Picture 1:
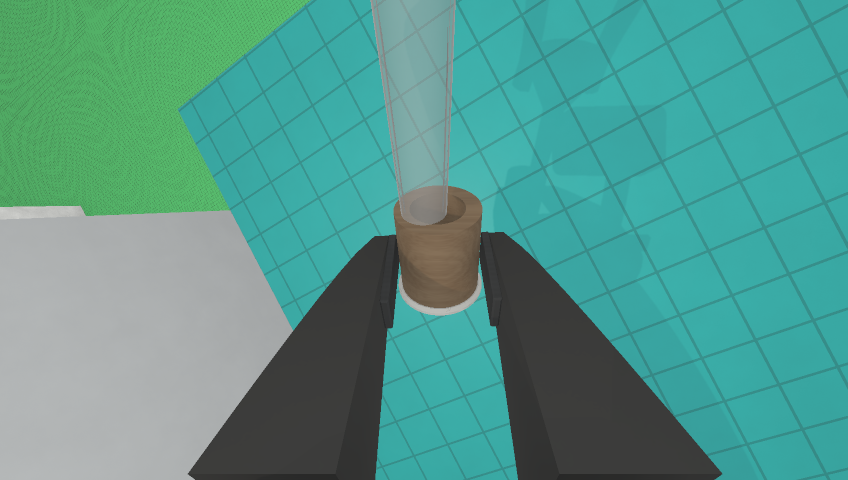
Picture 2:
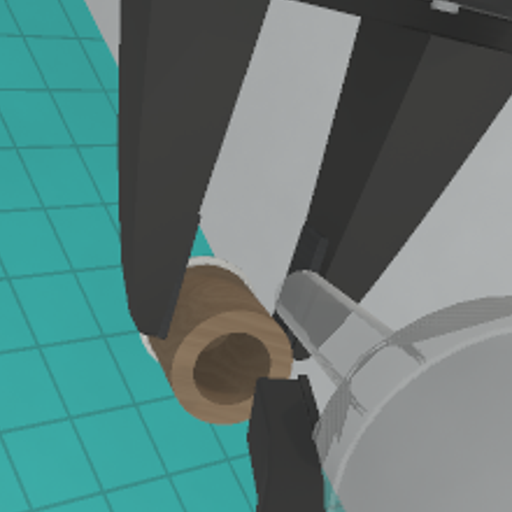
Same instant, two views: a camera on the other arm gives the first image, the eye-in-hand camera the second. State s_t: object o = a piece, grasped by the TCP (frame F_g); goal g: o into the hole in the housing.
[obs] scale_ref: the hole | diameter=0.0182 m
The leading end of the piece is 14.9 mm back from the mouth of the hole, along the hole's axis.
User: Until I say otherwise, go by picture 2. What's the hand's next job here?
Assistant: Swing the piece's tail end 2.0 degrees down in the image, pivoting on its tip. Move the piece 8 mm left and 23 mm down in the image. Then guide it straight in.

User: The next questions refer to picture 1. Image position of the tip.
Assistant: (423, 211)

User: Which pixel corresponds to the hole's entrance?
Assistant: (437, 207)

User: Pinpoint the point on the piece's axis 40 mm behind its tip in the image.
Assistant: (414, 16)

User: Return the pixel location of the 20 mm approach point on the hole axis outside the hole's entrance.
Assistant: (435, 149)

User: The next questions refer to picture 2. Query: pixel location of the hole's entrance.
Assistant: (232, 369)

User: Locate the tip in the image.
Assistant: (300, 296)

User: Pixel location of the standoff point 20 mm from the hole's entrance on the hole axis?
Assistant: (256, 407)

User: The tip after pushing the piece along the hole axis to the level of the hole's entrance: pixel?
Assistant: (278, 273)

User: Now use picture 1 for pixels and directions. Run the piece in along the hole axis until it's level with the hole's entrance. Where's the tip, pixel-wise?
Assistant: (426, 257)

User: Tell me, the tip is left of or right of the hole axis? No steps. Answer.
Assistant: left

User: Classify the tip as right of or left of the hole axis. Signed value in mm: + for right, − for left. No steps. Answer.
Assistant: -4
